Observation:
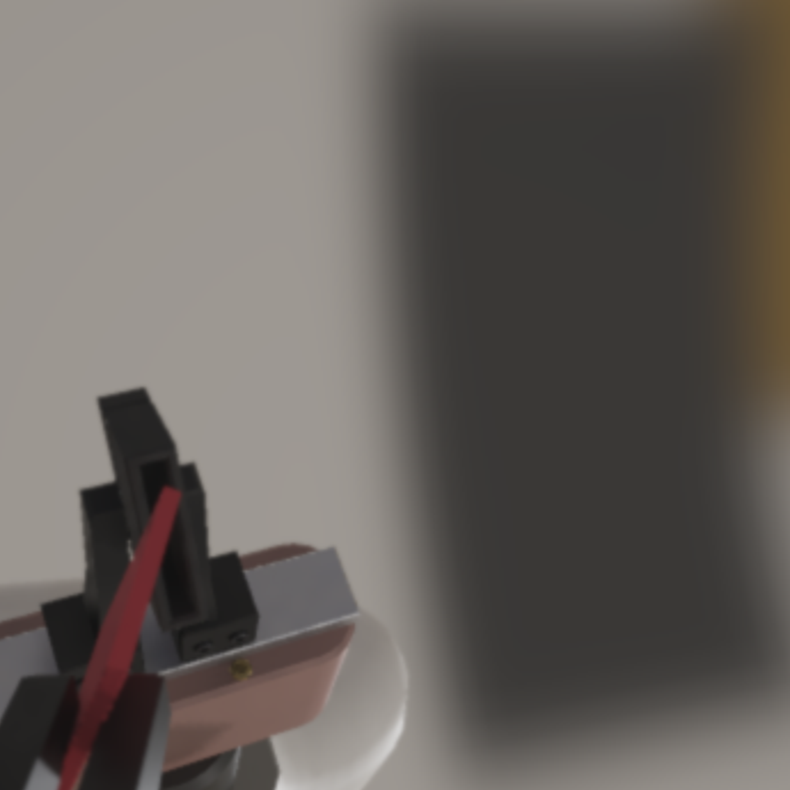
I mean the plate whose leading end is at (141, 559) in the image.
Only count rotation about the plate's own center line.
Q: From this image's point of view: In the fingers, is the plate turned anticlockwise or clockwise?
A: Clockwise
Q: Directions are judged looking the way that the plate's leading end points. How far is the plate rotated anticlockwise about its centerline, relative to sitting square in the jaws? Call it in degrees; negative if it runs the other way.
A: -27.0
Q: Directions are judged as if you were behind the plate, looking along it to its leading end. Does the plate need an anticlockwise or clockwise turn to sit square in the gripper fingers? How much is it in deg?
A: 27.0° anticlockwise
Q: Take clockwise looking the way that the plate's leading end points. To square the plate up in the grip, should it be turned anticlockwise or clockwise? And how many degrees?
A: 27.0° anticlockwise
